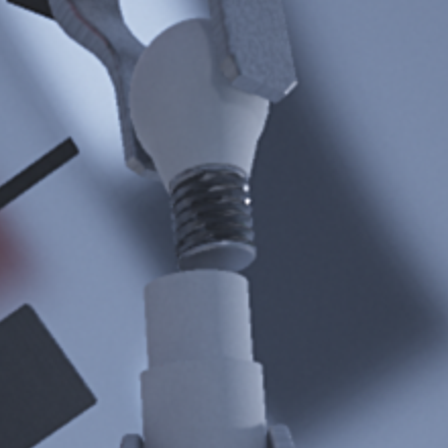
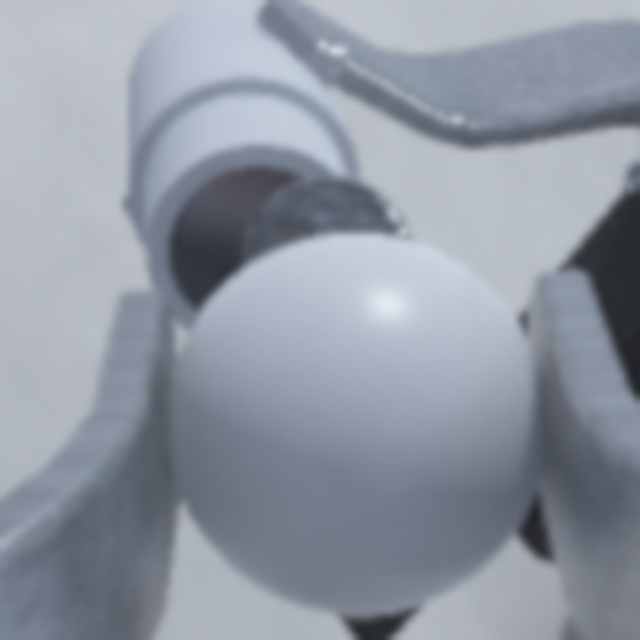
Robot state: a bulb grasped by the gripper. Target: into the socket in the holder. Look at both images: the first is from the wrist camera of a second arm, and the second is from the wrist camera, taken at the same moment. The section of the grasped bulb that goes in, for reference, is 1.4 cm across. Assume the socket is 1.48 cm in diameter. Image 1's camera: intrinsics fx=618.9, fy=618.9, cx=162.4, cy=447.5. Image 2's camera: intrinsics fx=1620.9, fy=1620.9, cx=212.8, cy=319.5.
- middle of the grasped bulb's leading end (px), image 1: (216, 263)
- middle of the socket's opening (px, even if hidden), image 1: (195, 288)
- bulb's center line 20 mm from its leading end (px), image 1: (204, 152)
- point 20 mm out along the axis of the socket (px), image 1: (188, 178)
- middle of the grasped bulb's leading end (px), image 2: (326, 252)
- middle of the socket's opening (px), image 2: (256, 251)
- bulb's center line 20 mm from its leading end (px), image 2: (344, 360)
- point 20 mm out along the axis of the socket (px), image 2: (277, 351)
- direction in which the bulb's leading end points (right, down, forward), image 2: [0.00, -0.41, 0.91]
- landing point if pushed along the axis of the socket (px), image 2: (323, 240)
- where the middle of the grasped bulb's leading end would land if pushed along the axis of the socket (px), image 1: (217, 279)
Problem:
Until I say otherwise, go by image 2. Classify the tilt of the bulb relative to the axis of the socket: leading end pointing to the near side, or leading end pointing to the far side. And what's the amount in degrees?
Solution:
0°
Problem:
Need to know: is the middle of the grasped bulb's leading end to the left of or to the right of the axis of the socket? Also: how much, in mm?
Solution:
right, 5.5 mm
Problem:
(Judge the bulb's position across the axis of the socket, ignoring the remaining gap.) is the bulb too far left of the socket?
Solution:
no
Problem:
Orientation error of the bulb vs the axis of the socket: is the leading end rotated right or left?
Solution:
right
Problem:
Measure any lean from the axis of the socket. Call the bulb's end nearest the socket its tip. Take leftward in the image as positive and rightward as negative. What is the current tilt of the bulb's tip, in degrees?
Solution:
-3°
